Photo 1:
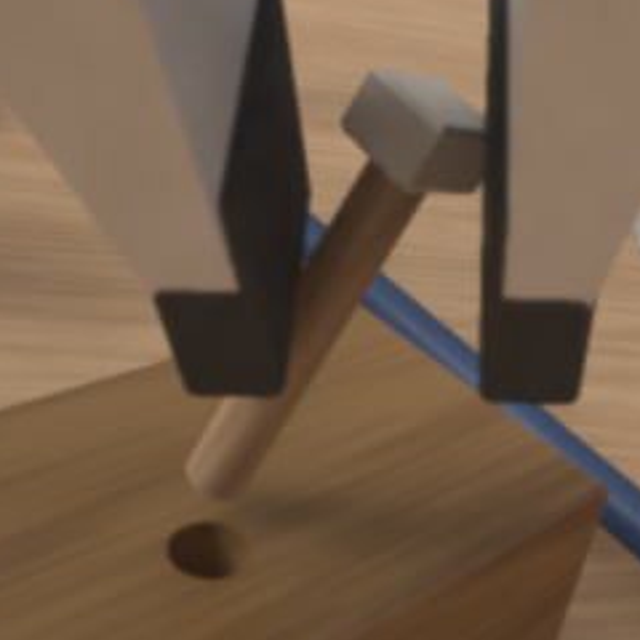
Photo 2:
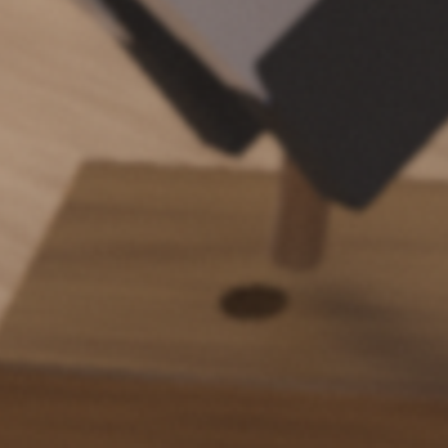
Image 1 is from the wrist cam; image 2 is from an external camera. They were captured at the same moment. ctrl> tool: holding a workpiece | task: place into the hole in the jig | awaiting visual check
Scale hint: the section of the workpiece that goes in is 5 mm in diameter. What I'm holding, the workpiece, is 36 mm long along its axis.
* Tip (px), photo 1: (215, 477)
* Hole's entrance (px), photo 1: (208, 549)
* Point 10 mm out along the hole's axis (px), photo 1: (228, 443)
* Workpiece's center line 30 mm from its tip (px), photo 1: (399, 173)
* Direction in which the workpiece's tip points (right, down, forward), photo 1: [-0.51, 0.80, 0.32]
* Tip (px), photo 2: (295, 252)
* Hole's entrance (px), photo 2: (254, 302)
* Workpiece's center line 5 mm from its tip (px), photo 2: (302, 211)
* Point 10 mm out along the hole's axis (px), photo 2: (246, 202)
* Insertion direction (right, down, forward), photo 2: [0.02, 0.81, 0.59]
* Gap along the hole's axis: 3 mm
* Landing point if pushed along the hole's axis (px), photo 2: (297, 280)
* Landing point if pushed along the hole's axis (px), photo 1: (210, 505)
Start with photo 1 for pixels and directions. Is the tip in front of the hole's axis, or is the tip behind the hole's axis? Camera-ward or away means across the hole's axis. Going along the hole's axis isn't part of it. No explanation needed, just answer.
Behind
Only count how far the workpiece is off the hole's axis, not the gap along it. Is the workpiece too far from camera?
Yes
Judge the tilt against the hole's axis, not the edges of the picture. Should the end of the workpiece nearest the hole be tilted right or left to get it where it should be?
right
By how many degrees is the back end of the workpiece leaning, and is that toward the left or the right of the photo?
16.8°, toward the right.
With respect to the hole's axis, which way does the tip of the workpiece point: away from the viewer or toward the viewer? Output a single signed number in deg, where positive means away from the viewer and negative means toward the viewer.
0.0
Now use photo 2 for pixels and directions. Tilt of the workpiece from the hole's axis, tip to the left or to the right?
Left
